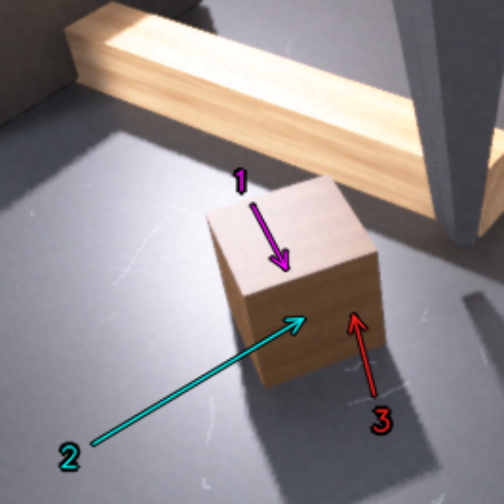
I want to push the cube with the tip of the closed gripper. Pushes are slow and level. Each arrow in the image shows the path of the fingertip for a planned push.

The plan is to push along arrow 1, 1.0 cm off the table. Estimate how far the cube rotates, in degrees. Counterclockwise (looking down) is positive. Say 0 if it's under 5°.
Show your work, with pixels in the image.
The push goes from (252, 205) to (285, 268).
In the image, it goes mostly down.
The center of mass is at (297, 279). Projected to the push's height, it's at (300, 296).
The push's line passes through the center of mass.
Pushing down, through the center of mass, slides it with almost no turn.
Answer: 0
